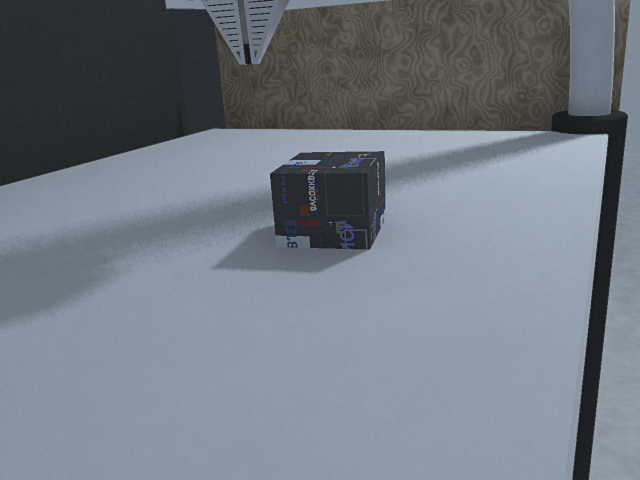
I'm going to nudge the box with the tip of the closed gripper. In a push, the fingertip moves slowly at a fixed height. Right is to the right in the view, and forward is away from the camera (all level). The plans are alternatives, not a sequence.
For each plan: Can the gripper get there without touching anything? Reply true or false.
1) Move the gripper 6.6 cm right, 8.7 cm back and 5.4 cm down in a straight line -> true
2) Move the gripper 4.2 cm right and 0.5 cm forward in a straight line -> true
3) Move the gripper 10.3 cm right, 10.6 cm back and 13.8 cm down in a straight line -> false
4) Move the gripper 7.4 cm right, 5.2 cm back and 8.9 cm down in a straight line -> false
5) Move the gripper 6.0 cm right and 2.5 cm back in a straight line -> true
